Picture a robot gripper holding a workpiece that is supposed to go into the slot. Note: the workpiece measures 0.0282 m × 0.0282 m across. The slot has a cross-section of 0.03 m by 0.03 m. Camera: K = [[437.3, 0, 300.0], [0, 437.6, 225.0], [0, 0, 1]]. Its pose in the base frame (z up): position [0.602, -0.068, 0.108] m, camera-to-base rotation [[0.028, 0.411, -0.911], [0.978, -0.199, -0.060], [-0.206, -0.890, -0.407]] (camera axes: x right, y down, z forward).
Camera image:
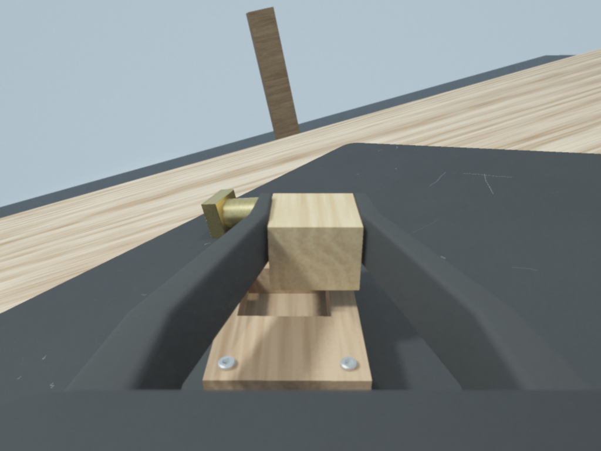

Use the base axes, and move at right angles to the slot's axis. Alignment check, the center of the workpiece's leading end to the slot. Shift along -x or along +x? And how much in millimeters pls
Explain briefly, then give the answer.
Move right ≈ -9.5 mm, along [0.03, 0.98, -0.21]
Move to the far side ≈ -1.9 mm, along [-1.00, 0.03, 0.00]
x: -9.5 × 0.03 + -1.9 × -1.0 = 1.6 mm
Answer: +x, 1.6 mm
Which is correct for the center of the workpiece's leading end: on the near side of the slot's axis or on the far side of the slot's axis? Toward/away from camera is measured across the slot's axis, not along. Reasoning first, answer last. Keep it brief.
Leading end at [313, 268], slot at [285, 290]
Gap along the axis ≈ 7.7 mm
Pushed straight in, it lands at [312, 287]
Its miss has a component of 3.0 px to the far side
Scale that way ≈ 1.57 px/mm
Offset = 3.0 / 1.57 = 1.9 mm
Answer: Far side
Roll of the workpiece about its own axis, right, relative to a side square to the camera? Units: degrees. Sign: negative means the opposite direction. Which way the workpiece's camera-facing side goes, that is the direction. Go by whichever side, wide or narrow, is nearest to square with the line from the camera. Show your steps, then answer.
Across its leading end, its midline runs from [272, 268] to [354, 268]
Square to the camera, that would run from [272, 267] to [354, 268]
So it's rolled about 2° right
Answer: +2
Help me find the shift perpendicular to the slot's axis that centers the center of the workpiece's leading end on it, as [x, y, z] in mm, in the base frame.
[1.7, -9.4, 2.0]
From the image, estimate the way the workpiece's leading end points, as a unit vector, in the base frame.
[-0.01, -0.21, -0.98]
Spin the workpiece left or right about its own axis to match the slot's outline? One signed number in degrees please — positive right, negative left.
0
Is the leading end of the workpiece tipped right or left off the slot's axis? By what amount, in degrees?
0°
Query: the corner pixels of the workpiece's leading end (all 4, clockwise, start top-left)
[274, 249], [350, 249], [359, 290], [269, 290]
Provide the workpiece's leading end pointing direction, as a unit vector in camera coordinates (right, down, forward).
[0.00, 0.91, 0.42]
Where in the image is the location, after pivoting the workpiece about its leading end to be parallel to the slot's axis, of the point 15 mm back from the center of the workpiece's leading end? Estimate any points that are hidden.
[314, 228]
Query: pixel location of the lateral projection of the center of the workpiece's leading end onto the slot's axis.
[285, 270]
